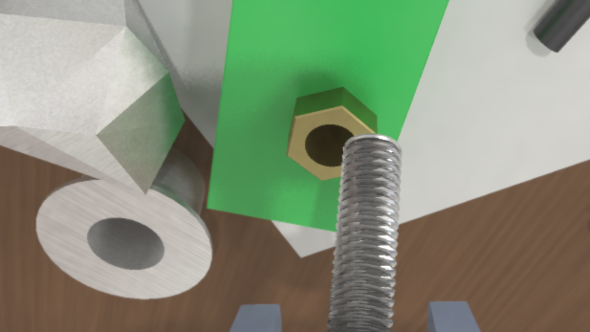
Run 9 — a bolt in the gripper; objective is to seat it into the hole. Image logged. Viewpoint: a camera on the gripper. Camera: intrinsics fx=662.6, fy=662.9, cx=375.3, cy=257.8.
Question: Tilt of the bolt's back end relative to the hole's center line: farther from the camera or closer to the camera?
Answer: Farther
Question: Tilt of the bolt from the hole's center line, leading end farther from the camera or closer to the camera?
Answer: Closer
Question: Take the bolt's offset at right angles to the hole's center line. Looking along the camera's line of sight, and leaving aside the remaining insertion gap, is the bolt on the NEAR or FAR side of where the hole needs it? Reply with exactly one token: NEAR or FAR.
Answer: NEAR
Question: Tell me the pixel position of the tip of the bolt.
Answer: (373, 148)
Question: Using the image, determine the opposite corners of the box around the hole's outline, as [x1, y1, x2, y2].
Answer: [304, 124, 357, 166]
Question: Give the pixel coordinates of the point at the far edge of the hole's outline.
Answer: (331, 166)
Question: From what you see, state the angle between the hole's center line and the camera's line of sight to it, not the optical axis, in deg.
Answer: 37.2°
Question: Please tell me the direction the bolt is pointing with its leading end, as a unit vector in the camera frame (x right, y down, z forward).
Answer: [0.06, -0.92, 0.39]
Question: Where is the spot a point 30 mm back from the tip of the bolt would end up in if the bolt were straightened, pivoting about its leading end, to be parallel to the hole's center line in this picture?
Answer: (374, 257)
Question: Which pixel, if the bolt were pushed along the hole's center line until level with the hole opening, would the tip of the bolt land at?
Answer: (371, 89)
